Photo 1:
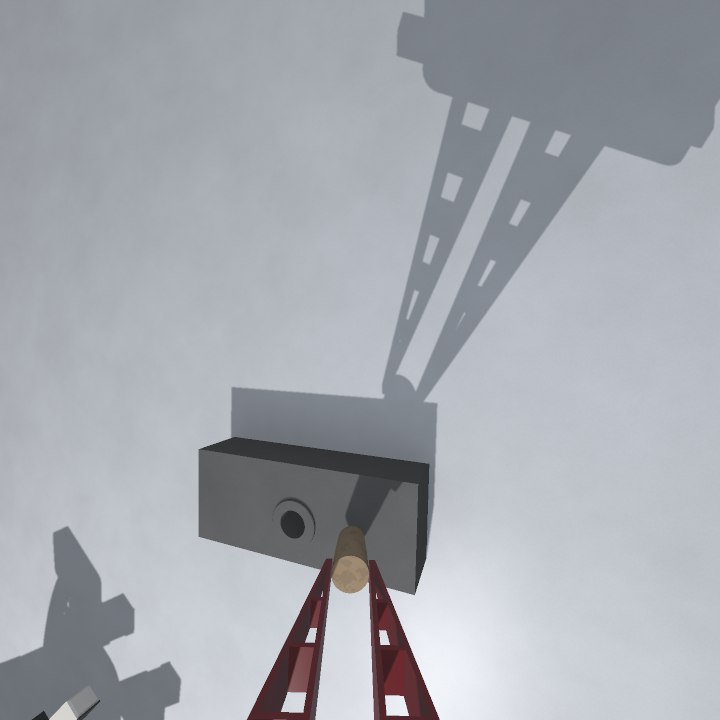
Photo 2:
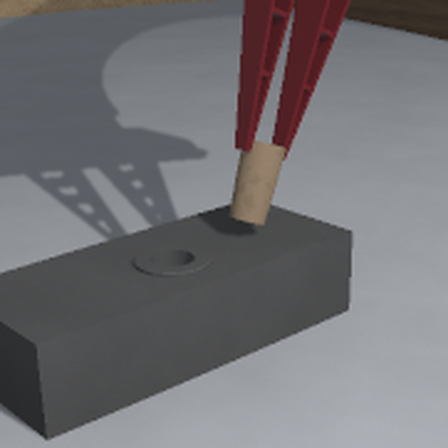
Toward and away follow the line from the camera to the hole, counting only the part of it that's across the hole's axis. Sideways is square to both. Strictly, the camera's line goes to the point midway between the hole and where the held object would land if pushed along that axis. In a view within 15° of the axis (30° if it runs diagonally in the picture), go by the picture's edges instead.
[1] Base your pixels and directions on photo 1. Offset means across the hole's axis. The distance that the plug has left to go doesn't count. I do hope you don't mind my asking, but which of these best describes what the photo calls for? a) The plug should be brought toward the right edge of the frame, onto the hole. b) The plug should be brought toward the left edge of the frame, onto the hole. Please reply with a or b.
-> b

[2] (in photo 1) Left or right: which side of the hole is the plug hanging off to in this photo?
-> right

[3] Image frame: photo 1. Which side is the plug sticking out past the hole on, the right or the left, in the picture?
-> right

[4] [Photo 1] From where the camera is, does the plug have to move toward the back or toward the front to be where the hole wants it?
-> back

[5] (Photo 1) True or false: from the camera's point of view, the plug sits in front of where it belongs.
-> True

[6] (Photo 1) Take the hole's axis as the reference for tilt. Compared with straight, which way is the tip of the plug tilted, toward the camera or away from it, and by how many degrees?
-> Away from the camera, 15°

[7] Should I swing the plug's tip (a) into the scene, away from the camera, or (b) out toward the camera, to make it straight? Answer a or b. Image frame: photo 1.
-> b

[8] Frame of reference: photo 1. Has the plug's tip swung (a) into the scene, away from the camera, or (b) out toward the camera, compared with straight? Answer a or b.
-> a

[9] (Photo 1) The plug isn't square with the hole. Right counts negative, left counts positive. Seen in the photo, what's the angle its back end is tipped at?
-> -15°

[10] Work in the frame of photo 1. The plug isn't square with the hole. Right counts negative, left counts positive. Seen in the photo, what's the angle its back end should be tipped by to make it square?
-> 15°

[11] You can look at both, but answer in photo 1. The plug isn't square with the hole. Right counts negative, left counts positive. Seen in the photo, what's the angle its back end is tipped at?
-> -15°
